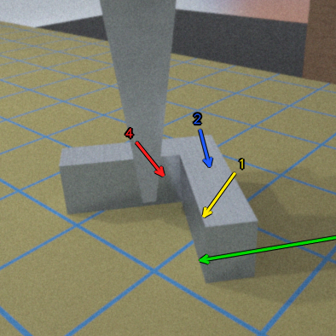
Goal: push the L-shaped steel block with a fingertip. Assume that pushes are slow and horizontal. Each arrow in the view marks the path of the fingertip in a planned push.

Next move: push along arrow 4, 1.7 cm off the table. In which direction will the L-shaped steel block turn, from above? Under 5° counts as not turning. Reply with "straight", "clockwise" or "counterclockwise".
straight
